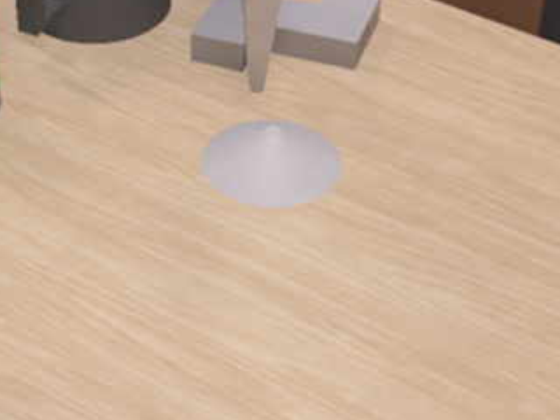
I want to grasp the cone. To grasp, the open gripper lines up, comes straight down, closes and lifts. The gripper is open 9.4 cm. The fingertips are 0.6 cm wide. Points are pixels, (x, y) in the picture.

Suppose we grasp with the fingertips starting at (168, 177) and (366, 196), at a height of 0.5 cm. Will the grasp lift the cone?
No
